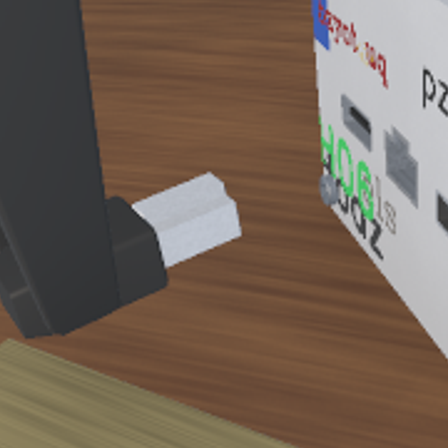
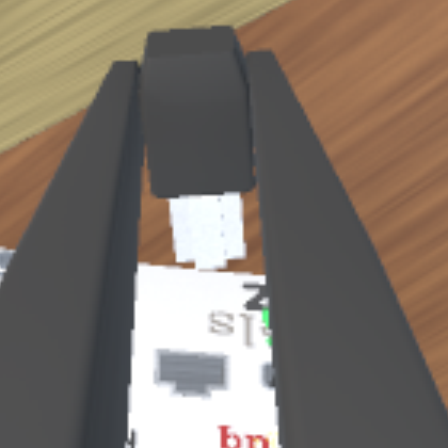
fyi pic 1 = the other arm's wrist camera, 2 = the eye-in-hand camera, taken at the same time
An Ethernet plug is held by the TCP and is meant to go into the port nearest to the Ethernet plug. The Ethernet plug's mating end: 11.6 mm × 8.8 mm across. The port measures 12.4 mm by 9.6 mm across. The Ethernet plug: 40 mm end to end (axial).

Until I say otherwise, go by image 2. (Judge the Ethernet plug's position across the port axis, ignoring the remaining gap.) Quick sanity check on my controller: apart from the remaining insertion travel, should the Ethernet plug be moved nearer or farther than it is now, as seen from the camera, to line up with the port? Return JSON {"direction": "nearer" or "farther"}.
{"direction": "farther"}
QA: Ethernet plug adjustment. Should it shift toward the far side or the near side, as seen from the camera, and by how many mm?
Far side, 0.9 mm
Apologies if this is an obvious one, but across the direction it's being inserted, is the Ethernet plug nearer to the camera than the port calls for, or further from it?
nearer
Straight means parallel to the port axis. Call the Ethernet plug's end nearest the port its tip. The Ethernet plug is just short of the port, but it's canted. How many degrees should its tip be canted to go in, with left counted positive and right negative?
+12°
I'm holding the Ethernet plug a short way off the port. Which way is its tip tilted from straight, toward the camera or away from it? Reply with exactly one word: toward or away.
toward
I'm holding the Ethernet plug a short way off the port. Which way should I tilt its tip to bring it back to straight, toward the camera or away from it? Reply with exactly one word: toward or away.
away
